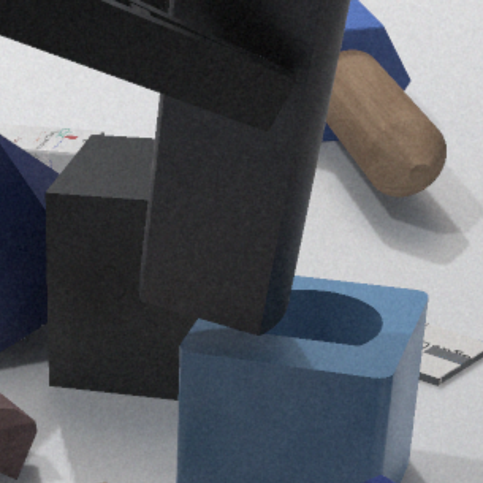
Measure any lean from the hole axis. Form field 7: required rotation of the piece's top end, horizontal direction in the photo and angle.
Left, 5°

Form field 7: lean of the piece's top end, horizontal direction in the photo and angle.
Right, 5°

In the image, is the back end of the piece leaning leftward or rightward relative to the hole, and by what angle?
Rightward, 5°

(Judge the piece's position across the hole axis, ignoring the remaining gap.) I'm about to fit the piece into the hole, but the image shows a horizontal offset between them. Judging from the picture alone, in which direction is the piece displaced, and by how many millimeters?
Left, 19.0 mm.

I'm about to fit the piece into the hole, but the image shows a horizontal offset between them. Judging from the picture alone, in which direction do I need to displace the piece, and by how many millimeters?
Right, 19.0 mm.

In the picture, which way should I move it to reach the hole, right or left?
right

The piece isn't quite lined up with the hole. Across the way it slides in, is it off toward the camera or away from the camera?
toward

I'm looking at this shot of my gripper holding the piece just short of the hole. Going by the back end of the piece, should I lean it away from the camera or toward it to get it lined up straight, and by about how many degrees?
Away from the camera, 17°
